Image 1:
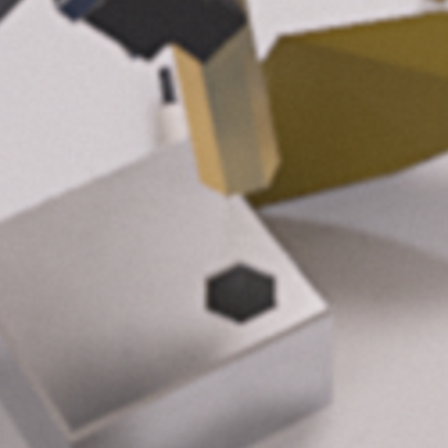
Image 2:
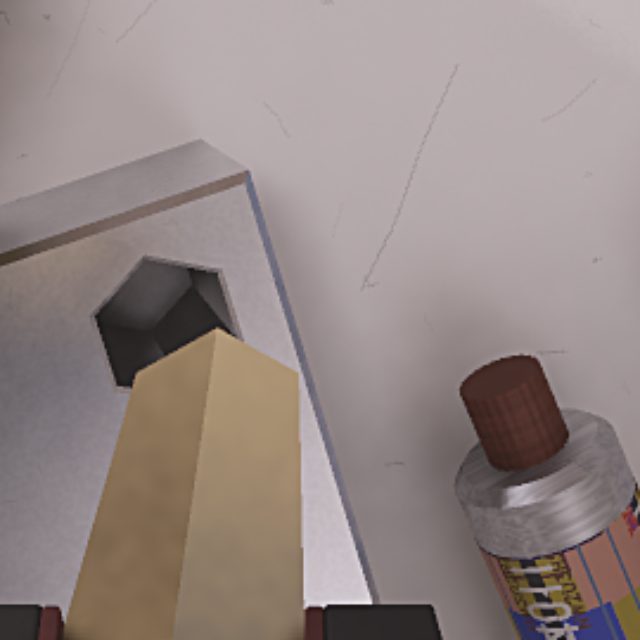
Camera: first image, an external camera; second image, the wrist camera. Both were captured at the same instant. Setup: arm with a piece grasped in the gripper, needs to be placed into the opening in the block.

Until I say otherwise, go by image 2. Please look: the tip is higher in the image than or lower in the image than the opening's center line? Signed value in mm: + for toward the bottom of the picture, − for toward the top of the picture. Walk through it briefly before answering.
Tip at x=218, y=415, opening at x=168, y=330
Gap along the axis ≈ 39.3 mm
Pushed straight in, it lands at x=159, y=322
Its miss has a component of 8.7 px toward the top of the picture
Scale that way ≈ 8.02 px/mm
Offset = 8.7 / 8.02 = 1.1 mm
Answer: -1.1
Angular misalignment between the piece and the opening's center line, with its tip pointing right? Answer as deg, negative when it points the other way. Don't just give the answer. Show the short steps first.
Tip at x=218, y=415
30 mm back along its center line: x=200, y=566
If it were straight, that would be at x=290, y=530
The difference has a component of 88.1 px left
At about 12.81 px/mm, that's 88.1 / 12.81 = 6.9 mm
Its rear end leans asin(6.9 / 30) = 13° that way, so its tip points right
Answer: 13
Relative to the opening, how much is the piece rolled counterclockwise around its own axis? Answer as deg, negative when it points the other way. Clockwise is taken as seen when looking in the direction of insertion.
-16
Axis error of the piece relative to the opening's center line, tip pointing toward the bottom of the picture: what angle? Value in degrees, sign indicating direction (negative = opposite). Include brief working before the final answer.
Tip at x=218, y=415
30 mm back along its center line: x=200, y=566
If it were straight, that would be at x=290, y=530
The difference has a component of 32.3 px toward the bottom of the picture
At about 12.72 px/mm, that's 32.3 / 12.72 = 2.5 mm
Its rear end leans asin(2.5 / 30) = 5° that way, so its tip points toward the top of the picture
Answer: -5
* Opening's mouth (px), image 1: x=241, y=292
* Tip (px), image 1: x=239, y=174
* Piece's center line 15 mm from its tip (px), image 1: x=228, y=118
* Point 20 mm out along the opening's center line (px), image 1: x=238, y=235
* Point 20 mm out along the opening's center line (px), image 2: x=195, y=373
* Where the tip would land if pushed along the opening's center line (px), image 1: x=244, y=287
